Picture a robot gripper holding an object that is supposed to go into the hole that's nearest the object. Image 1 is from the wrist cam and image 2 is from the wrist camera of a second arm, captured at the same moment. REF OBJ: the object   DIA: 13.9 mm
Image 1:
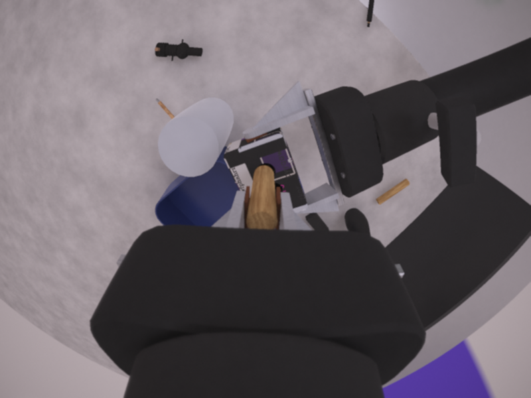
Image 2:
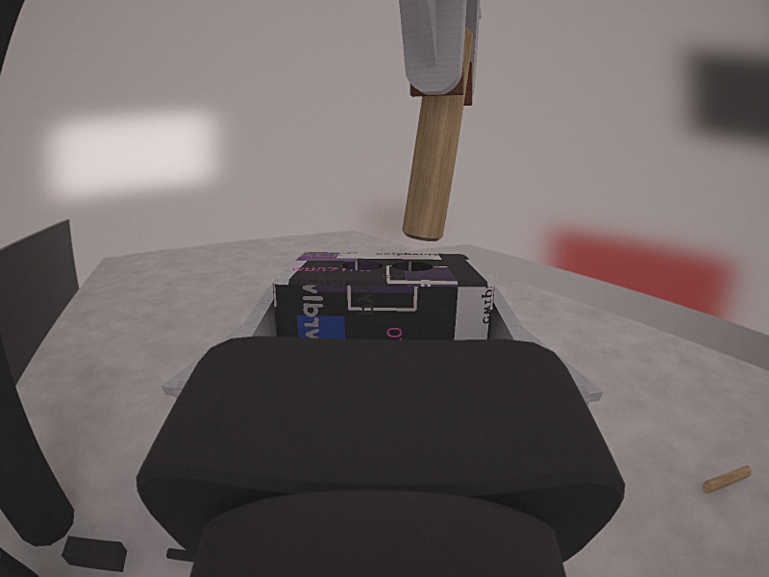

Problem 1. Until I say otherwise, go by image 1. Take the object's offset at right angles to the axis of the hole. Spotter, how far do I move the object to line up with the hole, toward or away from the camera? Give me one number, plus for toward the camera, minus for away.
-3 mm

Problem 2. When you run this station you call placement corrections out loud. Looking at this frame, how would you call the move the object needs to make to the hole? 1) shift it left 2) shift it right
2

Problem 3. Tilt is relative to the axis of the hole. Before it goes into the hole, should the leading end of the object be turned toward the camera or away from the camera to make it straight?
toward
